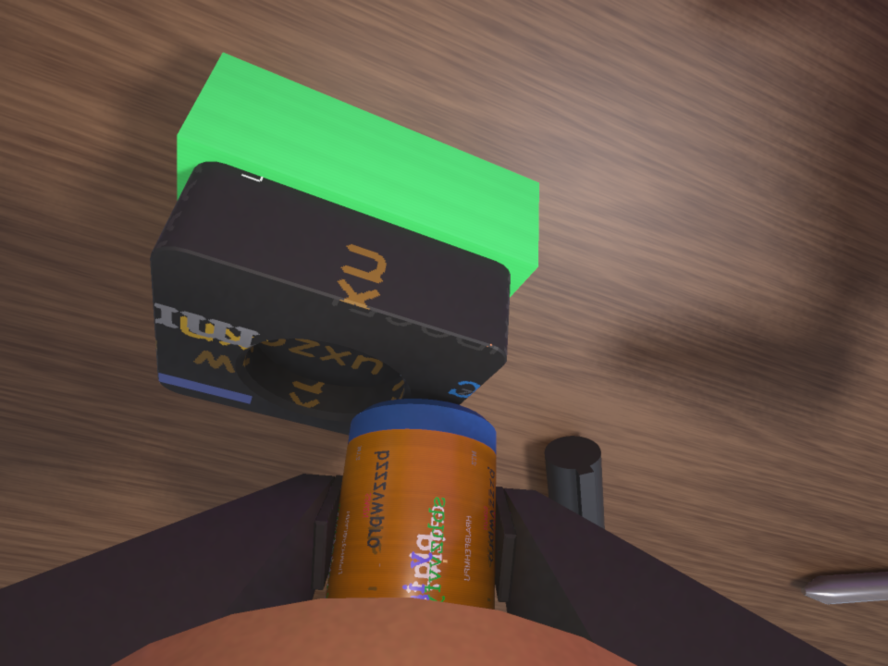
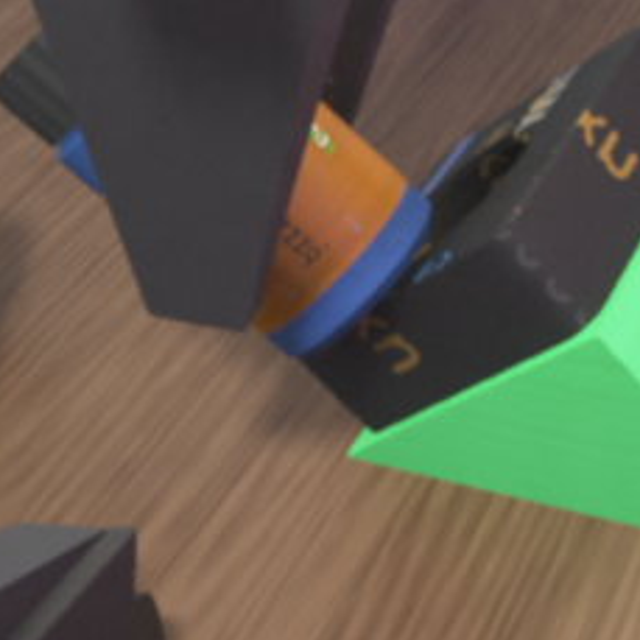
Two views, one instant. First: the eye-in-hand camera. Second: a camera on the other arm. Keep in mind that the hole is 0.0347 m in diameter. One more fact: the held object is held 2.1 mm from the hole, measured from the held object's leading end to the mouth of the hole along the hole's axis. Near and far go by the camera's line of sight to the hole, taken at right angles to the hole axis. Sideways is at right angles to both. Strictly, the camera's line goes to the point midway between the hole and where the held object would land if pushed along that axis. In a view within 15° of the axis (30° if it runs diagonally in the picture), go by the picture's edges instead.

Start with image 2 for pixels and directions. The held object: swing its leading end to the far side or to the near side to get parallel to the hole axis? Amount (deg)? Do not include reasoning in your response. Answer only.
1° to the near side
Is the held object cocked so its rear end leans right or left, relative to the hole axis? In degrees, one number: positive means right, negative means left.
-4
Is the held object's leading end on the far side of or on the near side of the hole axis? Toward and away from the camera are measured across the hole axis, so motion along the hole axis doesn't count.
Near side
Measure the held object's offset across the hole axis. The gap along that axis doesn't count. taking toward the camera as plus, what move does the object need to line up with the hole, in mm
-15 mm
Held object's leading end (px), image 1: (424, 423)
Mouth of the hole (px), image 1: (324, 385)
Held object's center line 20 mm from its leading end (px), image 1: (417, 514)
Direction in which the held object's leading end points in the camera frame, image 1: [0.06, -0.87, 0.49]
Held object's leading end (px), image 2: (367, 285)
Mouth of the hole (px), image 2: (447, 203)
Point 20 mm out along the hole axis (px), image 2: (367, 117)
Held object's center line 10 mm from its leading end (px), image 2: (320, 243)
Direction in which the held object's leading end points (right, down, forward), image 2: [0.68, 0.68, 0.29]
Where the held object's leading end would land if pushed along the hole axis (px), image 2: (376, 294)
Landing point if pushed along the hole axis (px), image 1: (425, 415)
